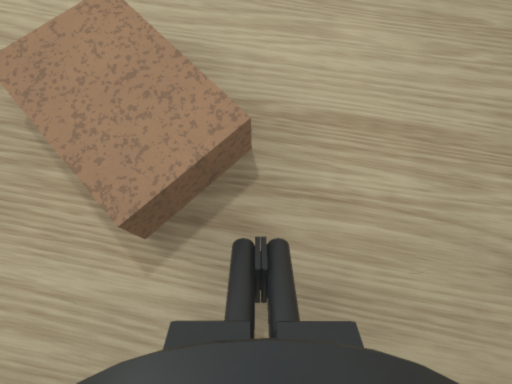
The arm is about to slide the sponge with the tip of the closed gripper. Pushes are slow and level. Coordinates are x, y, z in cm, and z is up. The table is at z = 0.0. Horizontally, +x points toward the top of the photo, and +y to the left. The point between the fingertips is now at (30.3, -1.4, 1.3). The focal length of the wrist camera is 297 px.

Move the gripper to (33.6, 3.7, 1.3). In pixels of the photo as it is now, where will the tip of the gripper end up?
(131, 169)

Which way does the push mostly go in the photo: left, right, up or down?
left

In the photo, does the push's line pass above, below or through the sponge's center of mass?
Below it

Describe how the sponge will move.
It slides, and turns clockwise by about 15° (seen from above).

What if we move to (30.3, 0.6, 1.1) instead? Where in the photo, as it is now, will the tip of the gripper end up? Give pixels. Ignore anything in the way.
(206, 253)

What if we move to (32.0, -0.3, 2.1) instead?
(229, 201)
